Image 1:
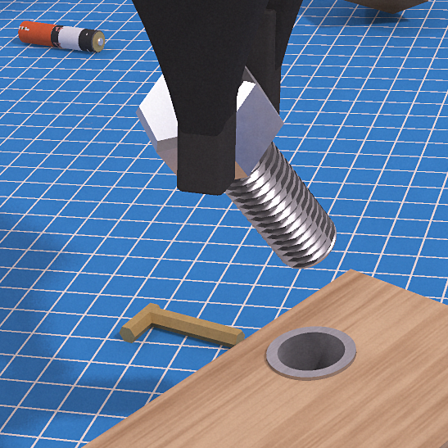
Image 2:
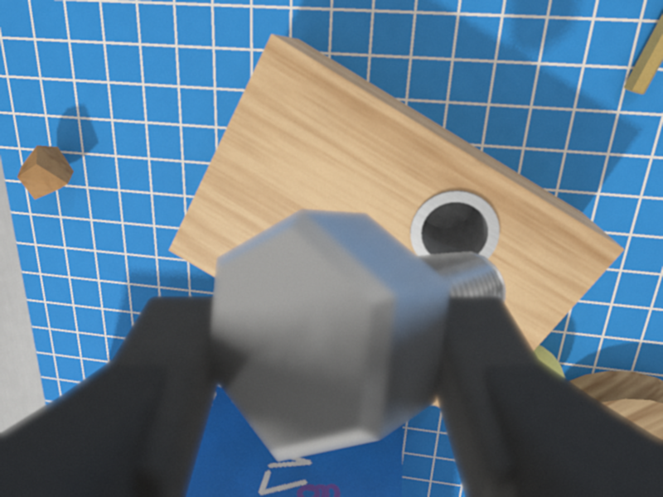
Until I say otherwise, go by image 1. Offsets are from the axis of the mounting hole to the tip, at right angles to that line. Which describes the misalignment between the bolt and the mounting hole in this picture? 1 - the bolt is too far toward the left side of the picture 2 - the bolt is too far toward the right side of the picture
2
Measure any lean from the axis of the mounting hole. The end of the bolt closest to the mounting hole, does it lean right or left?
It leans right.
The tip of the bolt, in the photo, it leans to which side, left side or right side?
right
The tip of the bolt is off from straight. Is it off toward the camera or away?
away
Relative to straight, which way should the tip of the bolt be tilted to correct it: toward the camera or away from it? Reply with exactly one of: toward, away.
toward
